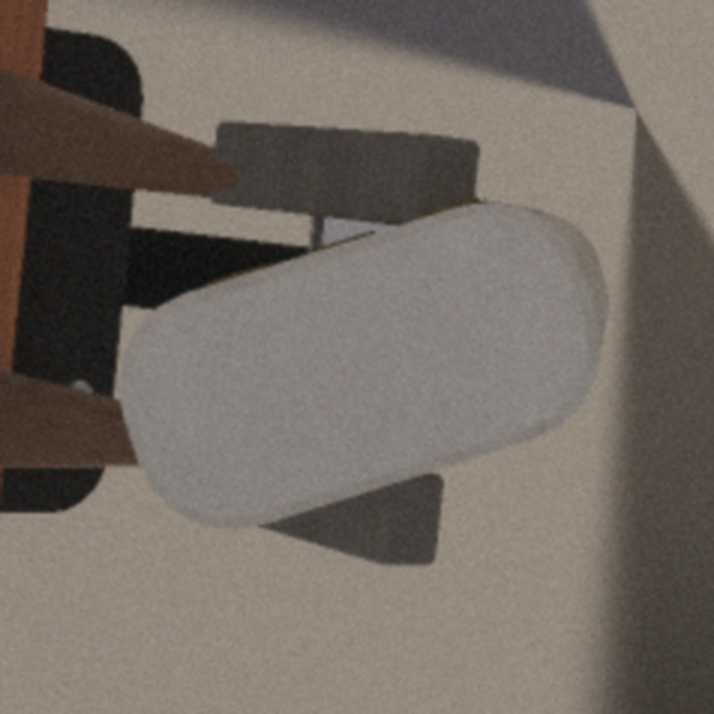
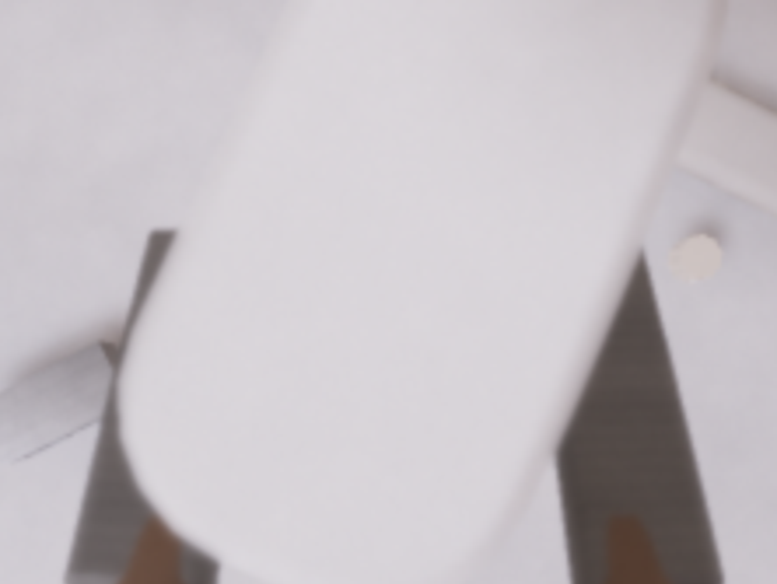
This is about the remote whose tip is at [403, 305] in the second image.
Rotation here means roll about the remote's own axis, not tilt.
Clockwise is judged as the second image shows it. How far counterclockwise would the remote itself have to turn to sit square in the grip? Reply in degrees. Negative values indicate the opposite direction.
23.9
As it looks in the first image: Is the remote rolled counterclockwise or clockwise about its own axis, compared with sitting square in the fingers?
Counterclockwise
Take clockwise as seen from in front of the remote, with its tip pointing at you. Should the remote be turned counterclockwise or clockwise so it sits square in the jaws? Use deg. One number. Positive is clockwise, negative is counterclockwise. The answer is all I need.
23.9
